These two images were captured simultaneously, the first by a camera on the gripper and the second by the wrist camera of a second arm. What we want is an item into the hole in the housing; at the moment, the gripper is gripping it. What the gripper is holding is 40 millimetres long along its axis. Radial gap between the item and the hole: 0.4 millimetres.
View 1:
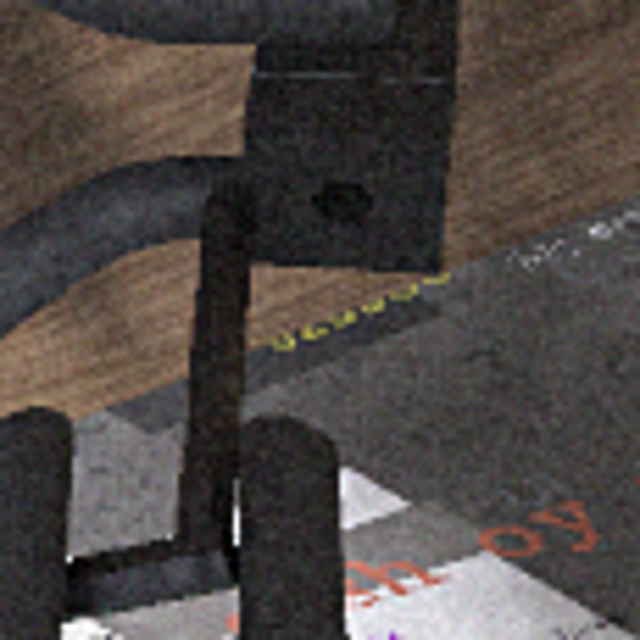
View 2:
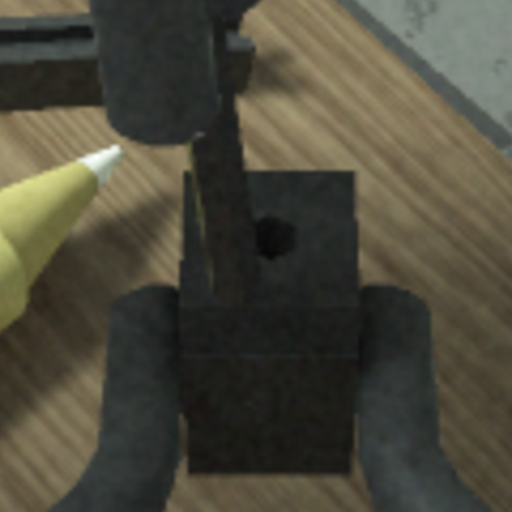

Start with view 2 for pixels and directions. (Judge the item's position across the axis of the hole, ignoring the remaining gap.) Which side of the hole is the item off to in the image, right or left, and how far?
Left, 2.7 mm
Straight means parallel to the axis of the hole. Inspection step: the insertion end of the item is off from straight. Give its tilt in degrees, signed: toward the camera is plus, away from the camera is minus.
4°
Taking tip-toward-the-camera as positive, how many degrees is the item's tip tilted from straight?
4 degrees
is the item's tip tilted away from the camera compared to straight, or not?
no
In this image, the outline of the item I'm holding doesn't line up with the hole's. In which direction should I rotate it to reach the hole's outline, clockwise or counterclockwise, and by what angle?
Clockwise, 18°.
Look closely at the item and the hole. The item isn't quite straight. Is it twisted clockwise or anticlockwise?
anticlockwise
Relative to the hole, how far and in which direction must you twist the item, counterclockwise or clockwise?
Twist it 18° clockwise.
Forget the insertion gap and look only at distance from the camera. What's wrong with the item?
Too close to the camera.
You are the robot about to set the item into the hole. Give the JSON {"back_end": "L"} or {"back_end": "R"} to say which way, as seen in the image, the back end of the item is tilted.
{"back_end": "L"}
